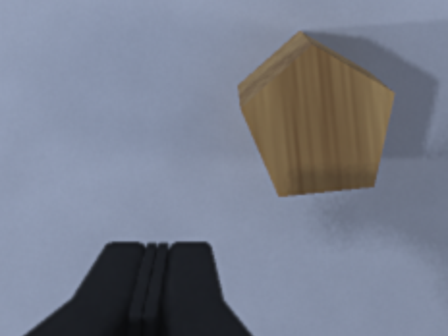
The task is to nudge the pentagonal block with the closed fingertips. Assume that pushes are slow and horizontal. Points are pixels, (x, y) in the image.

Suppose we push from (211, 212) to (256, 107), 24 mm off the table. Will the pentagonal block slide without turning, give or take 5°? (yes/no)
no
